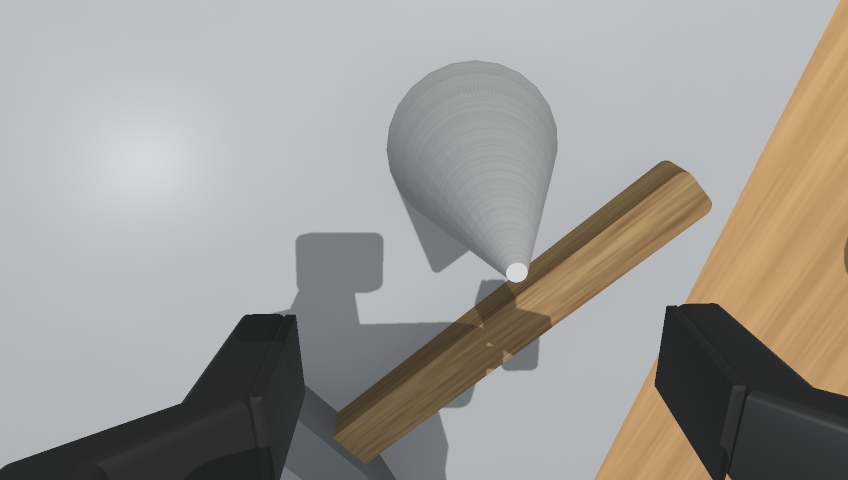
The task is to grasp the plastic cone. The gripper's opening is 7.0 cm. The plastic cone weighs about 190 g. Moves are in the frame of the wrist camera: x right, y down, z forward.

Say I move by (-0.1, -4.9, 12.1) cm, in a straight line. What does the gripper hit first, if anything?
The plastic cone
